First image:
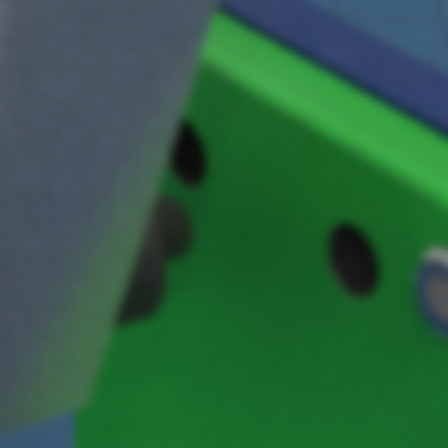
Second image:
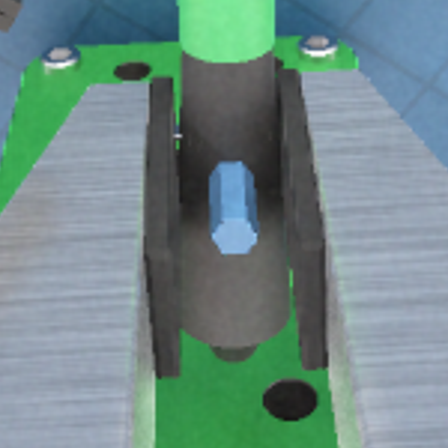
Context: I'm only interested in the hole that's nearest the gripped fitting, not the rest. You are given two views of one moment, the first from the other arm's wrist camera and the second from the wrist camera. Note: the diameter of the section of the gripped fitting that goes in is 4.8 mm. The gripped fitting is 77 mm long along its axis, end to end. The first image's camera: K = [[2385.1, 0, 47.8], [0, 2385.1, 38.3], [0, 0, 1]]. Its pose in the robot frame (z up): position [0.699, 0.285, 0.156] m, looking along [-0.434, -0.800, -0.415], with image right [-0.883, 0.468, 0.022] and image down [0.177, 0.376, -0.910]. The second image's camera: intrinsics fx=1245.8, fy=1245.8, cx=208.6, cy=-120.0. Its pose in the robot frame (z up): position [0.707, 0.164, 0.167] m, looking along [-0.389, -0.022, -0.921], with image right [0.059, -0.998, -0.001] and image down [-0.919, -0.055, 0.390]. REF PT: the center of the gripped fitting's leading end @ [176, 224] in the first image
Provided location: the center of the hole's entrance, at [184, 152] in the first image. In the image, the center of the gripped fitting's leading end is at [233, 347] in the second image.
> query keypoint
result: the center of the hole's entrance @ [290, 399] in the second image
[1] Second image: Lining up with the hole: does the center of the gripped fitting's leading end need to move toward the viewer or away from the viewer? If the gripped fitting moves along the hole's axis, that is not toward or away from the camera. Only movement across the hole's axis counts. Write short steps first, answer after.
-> The second image: leading end at [233, 347], hole at [290, 399]
The first image: leading end at [176, 224], hole at [184, 152]
Let g be the gap along the axis, d the offset away from the second image's camera, and s the offset to the right in the second image
s ≈ -5.3 mm
In the second image it looks 4.8 mm out along the axis: 0.7 g + 0.71 d + 0.02 s = 4.8
In the first image it looks 4.8 mm across the axis (down is positive): 0.83 d - 0.55 s = 4.8
Solving: g = 4.7 mm, d = 2.3 mm
Answer: Toward
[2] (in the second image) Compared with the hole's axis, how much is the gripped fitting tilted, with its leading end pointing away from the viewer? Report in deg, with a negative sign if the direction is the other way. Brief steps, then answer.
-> If it were straight, the gripped fitting would be seen about 47° from end-on
It's seen about 49° from end-on
Its rear end leans 49 - 47 = 2° away from the viewer, so its leading end points toward the viewer
Answer: -2
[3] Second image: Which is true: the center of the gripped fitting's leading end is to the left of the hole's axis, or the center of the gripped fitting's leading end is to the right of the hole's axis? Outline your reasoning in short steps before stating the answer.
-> Leading end at [233, 347], hole at [290, 399]
Gap along the axis ≈ 4.7 mm
Pushed straight in, it lands at [235, 383]
Its miss has a component of 53.7 px to the left
Scale that way ≈ 10.14 px/mm
Offset = 53.7 / 10.14 = 5.3 mm
Answer: Left
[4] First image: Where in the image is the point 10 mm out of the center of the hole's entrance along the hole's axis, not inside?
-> [74, 186]
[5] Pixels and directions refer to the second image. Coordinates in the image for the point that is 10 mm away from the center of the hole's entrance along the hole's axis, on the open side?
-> [287, 319]
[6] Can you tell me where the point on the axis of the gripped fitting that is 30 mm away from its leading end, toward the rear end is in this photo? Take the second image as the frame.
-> [228, 78]
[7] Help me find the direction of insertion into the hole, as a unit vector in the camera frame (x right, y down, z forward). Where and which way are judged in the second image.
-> [0.05, 0.92, 0.39]
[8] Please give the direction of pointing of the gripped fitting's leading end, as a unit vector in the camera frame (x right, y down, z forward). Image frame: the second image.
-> [0.02, 0.94, 0.35]
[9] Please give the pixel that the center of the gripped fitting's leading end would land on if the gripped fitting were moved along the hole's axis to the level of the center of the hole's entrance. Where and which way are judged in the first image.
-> [227, 208]
